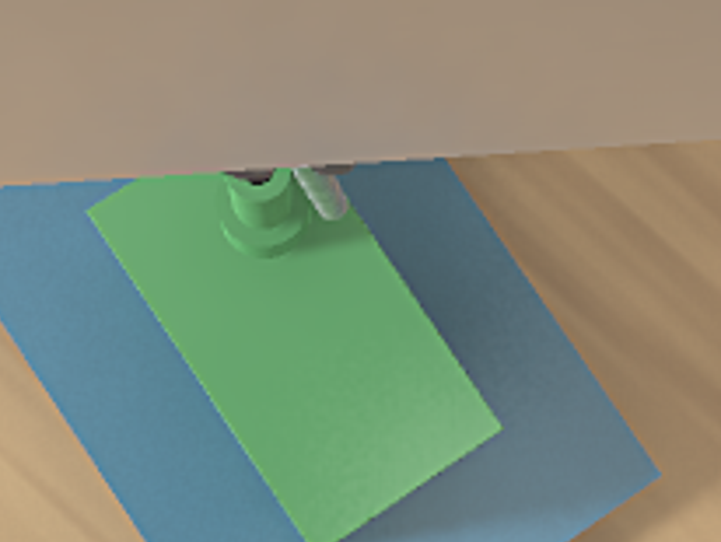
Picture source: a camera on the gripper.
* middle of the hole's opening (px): (257, 169)
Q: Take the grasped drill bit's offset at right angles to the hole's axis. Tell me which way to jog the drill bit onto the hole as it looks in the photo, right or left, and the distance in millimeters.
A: Left, 8.0 millimeters
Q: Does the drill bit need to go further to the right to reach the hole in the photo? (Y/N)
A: N
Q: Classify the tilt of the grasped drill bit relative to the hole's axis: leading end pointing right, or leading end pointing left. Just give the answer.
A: right
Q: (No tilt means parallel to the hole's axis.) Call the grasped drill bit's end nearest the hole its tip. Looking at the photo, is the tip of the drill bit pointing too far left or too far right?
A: It's pointing too far right.
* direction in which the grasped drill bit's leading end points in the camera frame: [0.03, 0.11, 0.99]
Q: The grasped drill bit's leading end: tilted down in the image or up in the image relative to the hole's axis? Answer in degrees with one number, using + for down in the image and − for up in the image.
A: -1
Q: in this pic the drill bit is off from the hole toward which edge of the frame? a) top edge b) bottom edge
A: b
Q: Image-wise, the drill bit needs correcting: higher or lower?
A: Higher
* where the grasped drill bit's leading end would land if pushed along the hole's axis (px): (332, 217)
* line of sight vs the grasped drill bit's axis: 12°
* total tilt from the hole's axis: 7°
